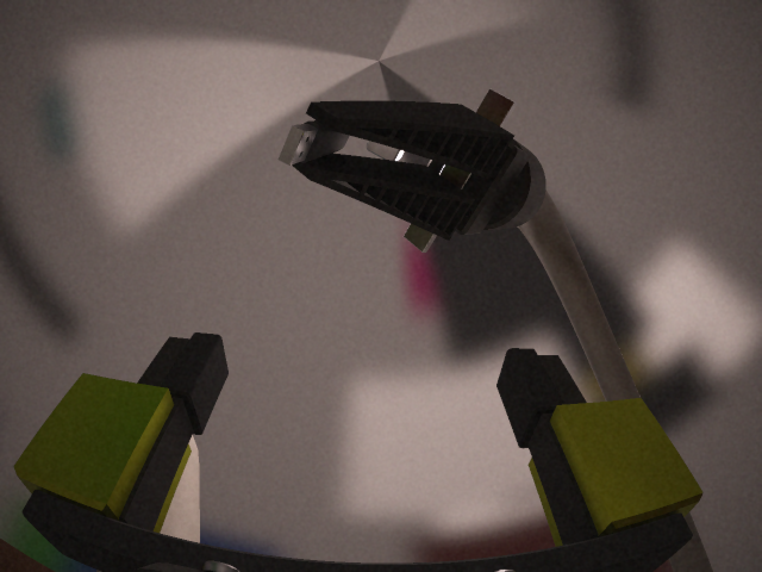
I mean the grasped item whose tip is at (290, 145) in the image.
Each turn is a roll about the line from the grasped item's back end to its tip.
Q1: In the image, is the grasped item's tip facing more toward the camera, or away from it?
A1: Toward
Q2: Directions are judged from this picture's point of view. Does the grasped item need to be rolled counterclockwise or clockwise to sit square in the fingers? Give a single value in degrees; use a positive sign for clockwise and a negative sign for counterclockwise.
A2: 0
